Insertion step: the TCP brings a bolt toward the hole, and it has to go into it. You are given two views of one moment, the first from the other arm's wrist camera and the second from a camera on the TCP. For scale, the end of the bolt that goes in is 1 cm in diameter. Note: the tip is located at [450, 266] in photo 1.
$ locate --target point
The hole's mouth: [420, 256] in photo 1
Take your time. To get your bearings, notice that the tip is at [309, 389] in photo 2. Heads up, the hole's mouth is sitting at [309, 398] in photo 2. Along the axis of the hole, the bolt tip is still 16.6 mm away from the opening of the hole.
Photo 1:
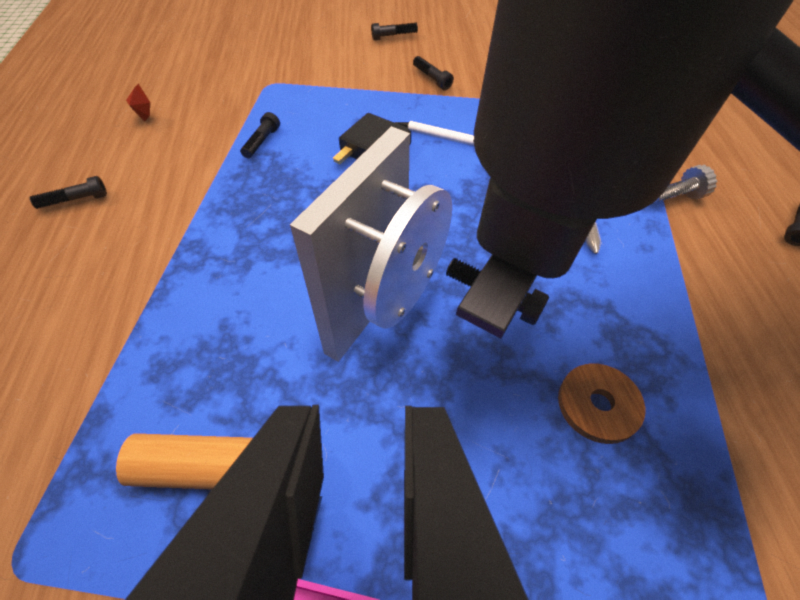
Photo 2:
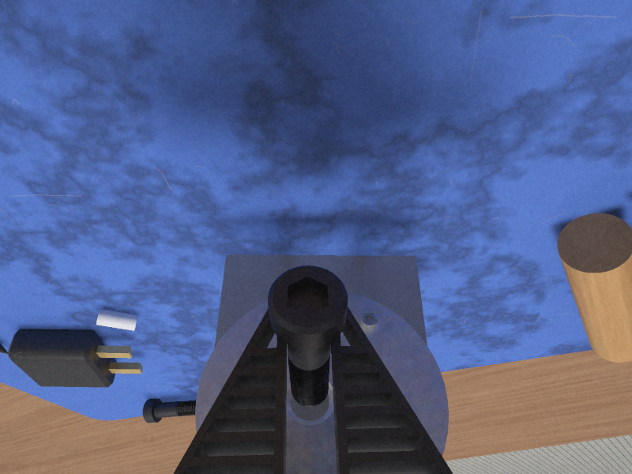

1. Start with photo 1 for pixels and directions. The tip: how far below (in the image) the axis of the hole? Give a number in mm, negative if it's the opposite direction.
-1.8
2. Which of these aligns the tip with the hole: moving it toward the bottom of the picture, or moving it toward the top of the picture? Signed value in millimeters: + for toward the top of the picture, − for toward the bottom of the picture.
-1.8
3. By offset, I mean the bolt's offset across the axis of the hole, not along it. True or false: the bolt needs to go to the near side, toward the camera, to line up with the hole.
False
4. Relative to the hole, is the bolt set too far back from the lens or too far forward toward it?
Too far forward toward the lens, 2.7 mm.
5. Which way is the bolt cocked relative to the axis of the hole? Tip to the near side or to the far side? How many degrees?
2 deg to the near side
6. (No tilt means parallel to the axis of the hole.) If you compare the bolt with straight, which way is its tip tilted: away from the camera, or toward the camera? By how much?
Toward the camera, 2 degrees
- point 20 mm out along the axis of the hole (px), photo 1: [456, 273]
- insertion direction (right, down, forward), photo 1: [-0.85, -0.43, 0.31]
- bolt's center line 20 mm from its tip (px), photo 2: [309, 356]
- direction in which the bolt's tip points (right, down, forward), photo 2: [0.00, 0.61, 0.79]
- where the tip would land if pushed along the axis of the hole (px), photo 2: [310, 410]
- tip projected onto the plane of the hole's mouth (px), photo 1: [420, 252]
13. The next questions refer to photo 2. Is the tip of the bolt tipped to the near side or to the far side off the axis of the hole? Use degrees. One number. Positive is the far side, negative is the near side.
-2
